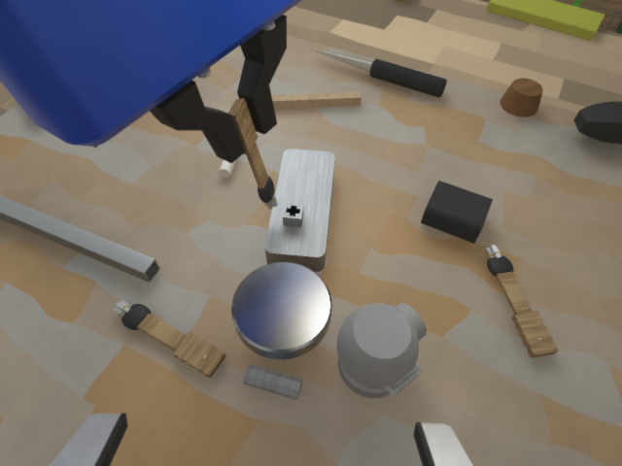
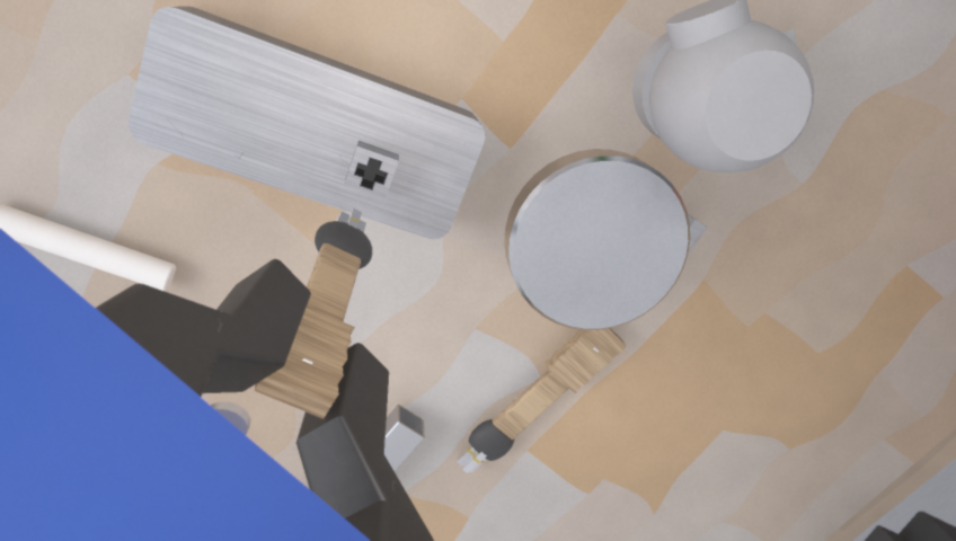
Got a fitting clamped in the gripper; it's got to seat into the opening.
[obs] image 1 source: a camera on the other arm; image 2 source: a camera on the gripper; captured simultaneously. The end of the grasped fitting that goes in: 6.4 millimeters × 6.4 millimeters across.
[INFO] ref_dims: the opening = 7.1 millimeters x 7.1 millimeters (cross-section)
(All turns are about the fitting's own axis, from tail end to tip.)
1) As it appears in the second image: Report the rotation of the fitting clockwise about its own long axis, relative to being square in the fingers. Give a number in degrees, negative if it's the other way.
-25
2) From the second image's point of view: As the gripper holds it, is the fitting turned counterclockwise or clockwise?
Counterclockwise
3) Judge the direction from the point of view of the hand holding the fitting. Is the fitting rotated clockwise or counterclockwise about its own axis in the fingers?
Counterclockwise
